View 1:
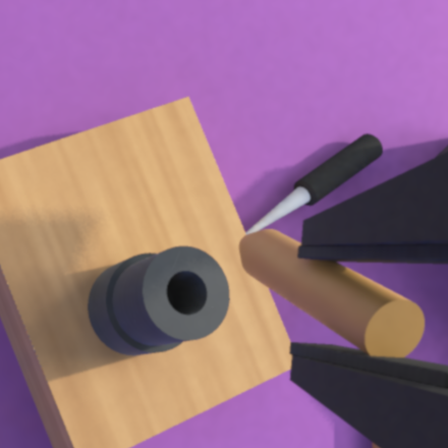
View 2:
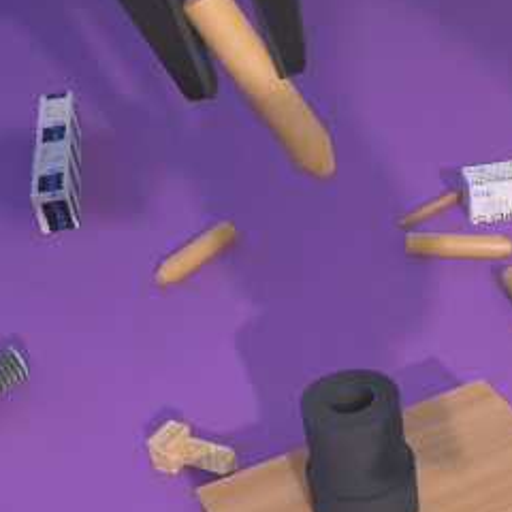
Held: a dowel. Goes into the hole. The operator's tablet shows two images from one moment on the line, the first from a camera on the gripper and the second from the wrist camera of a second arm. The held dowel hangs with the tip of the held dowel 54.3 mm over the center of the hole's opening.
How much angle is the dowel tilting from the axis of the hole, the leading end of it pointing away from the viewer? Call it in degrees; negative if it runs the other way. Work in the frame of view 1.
+10
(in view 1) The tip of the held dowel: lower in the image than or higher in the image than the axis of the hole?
higher
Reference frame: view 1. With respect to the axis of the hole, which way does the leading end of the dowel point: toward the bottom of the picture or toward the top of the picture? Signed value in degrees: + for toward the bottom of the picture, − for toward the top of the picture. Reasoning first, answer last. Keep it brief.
Leading end at (250, 245)
30 mm back along its center line: (339, 298)
If it were straight, that would be at (349, 210)
The difference has a component of 81.3 px toward the bottom of the picture
At about 6.37 px/mm, that's 81.3 / 6.37 = 12.8 mm
Its rear end leans asin(12.8 / 30) = 25° that way, so its leading end points toward the top of the picture
Final answer: -25
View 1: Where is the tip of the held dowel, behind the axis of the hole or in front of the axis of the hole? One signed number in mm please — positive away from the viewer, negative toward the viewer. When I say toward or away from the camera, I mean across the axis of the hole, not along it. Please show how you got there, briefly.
View 1: leading end at (250, 245), hole at (187, 292)
View 2: leading end at (326, 171), hole at (349, 398)
Let g be the gap along the axis, d the offset away from view 1's camera, and s the offset downward in view 1
s ≈ -5.8 mm
In view 1 it looks 14.1 mm out along the axis: 0.45 g + 0.89 d + 0.03 s = 14.1
In view 2 it looks 51.1 mm out along the axis: 0.8 g - 0.58 d - 0.16 s = 51.1
Solving: g = 54.4 mm, d = -11.5 mm
Final answer: -11.5
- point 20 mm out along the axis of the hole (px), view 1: (224, 282)
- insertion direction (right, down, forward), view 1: [-0.28, 0.14, 0.95]
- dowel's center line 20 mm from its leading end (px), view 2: (272, 95)
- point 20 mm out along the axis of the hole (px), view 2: (339, 332)
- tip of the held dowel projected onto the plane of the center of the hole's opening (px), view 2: (355, 367)
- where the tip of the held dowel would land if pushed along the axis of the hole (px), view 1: (141, 283)
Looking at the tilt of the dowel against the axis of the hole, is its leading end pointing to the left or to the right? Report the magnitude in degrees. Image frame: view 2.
27 degrees right
